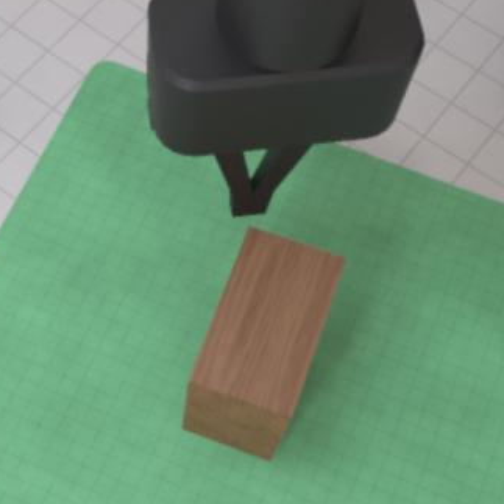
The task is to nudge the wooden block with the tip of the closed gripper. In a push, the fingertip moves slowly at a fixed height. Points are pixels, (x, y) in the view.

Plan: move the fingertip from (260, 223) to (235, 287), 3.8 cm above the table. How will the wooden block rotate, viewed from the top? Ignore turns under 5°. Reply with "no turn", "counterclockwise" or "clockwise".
counterclockwise
